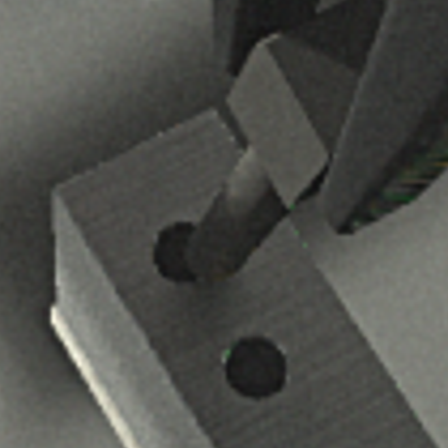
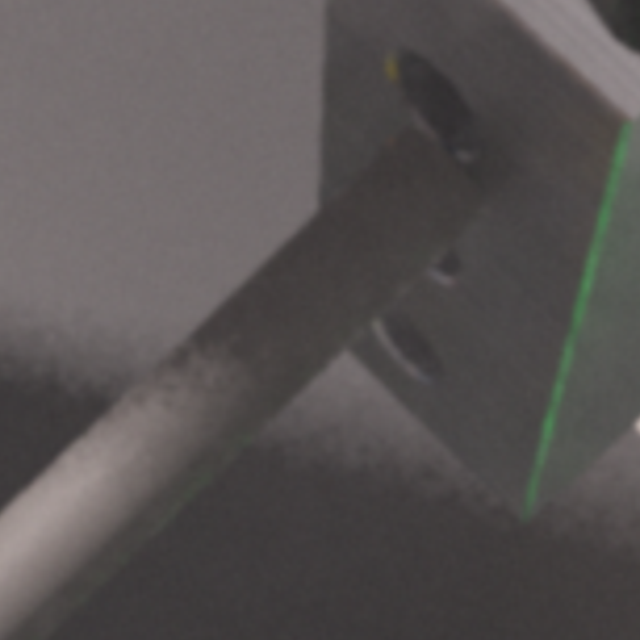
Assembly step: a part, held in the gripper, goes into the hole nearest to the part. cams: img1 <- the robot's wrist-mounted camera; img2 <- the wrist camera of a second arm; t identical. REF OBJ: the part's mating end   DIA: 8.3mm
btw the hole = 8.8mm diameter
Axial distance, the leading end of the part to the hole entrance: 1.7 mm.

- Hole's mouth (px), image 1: (184, 252)
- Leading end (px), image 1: (214, 252)
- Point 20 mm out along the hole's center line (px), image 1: (195, 189)
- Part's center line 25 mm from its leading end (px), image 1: (253, 202)
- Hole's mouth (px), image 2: (434, 105)
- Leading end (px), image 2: (446, 169)
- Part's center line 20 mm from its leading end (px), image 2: (241, 367)
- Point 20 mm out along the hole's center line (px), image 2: (222, 283)
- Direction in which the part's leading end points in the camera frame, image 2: [0.72, -0.70, 0.03]
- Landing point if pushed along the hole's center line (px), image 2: (464, 154)
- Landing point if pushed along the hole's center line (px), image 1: (213, 257)

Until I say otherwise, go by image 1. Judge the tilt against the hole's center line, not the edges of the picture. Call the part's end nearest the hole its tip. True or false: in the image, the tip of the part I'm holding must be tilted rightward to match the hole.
True

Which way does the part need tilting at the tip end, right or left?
Right

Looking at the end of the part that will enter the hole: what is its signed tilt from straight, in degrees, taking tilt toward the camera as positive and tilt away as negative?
-8°

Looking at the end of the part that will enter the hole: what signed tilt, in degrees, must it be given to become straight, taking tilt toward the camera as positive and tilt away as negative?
8°

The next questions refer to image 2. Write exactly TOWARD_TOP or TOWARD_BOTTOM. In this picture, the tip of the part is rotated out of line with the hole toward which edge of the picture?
TOWARD_TOP

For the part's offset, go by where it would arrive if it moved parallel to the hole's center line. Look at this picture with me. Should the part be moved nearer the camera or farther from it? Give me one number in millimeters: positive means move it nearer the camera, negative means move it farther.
+1 mm
